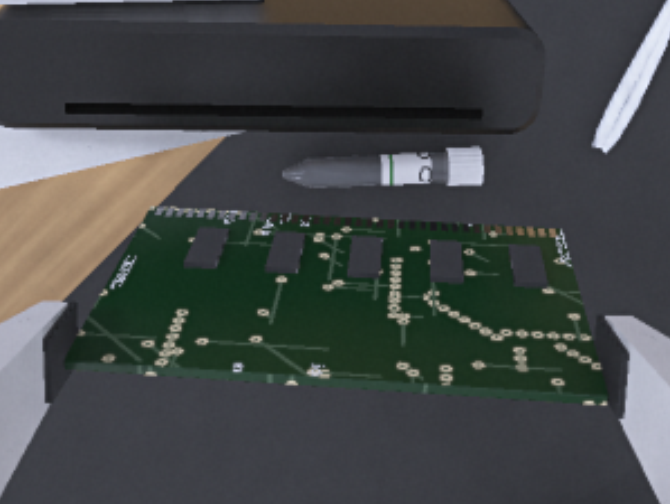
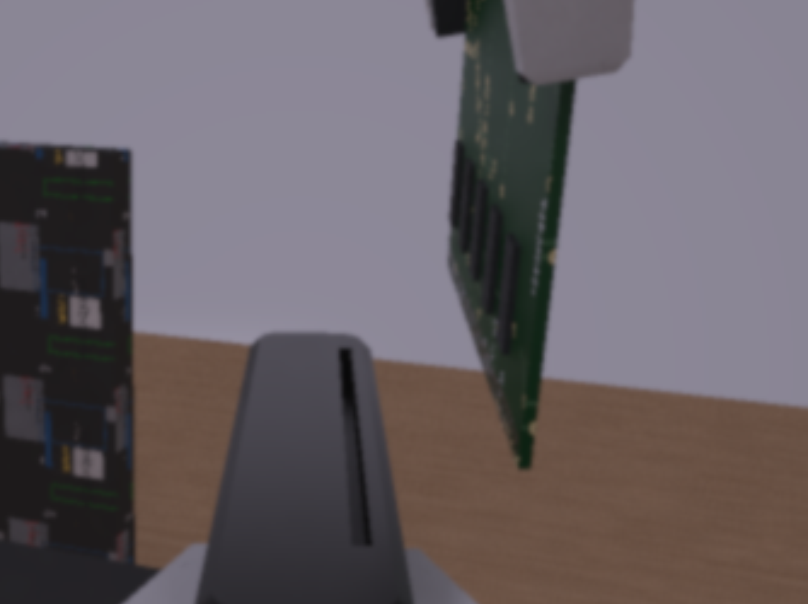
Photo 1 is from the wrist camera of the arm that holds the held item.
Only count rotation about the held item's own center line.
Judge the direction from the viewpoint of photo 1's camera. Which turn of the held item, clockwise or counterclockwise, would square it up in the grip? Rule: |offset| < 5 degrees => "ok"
ok
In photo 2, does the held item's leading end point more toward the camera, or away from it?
away
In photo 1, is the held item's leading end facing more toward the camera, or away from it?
away
